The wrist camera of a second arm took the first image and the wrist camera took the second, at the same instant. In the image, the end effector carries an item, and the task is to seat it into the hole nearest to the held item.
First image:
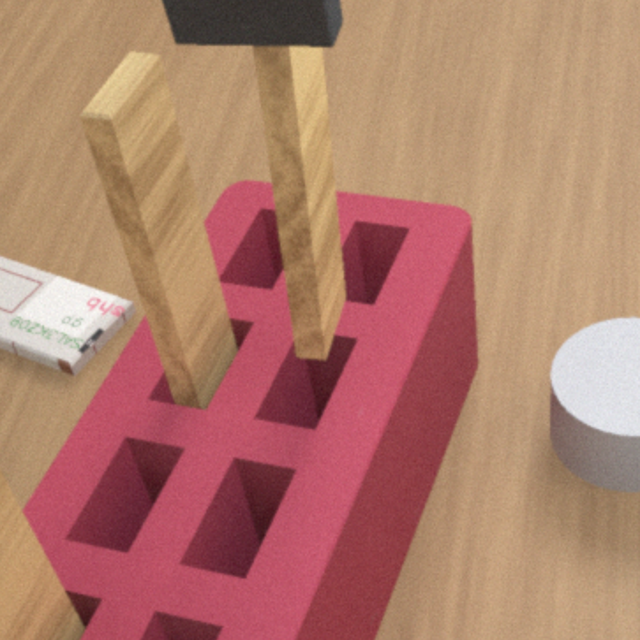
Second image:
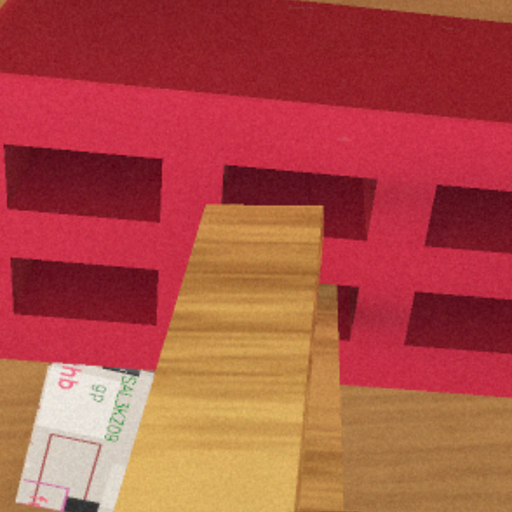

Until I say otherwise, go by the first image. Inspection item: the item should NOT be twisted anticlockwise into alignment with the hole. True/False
True

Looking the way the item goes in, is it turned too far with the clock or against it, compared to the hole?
Against it

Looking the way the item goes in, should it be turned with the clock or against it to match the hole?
With it

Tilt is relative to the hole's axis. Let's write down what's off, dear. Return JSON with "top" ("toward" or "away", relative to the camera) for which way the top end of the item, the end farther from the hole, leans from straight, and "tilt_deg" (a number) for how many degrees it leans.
{"top": "away", "tilt_deg": 2}

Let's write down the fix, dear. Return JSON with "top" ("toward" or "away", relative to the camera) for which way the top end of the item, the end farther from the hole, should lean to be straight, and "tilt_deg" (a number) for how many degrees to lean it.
{"top": "toward", "tilt_deg": 2}

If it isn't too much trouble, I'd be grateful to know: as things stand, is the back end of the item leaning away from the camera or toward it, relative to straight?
Away

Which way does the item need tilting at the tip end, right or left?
Right

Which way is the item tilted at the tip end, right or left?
Left

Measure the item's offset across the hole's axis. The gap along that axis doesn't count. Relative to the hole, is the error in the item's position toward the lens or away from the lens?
Away from the lens

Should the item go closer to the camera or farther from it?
Closer

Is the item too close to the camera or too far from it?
Too far

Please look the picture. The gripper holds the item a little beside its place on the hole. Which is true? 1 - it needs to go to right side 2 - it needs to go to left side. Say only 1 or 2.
2
